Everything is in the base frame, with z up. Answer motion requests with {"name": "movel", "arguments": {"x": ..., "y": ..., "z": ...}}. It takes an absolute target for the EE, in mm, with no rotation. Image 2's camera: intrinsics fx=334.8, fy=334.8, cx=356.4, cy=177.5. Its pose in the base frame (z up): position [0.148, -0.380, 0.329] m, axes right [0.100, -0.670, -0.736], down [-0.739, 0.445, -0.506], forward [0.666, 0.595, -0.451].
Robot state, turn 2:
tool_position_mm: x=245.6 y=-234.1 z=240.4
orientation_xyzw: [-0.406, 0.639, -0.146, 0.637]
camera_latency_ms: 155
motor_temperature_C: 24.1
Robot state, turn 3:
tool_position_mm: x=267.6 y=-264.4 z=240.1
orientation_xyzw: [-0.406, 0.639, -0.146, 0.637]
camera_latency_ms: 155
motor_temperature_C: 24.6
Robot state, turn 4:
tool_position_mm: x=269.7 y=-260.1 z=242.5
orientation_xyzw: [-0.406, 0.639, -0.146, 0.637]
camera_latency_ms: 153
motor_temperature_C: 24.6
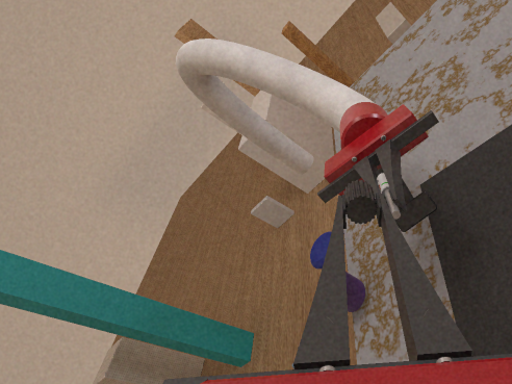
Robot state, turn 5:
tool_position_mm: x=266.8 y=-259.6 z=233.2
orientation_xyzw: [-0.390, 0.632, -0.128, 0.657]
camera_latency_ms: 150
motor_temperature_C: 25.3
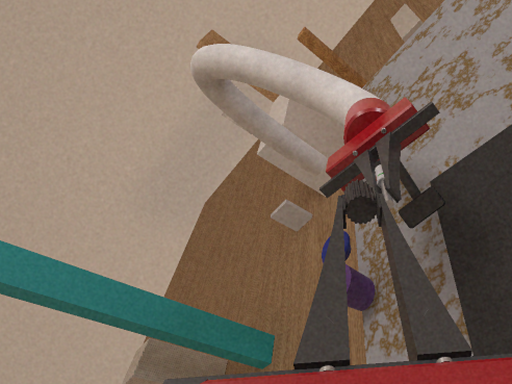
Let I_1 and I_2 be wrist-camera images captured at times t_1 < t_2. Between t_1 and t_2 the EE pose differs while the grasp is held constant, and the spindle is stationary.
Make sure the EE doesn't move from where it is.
{"name": "movel", "arguments": {"x": 266.8, "y": -259.6, "z": 233.2}}
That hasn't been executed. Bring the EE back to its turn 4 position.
{"name": "movel", "arguments": {"x": 269.7, "y": -260.1, "z": 242.5}}
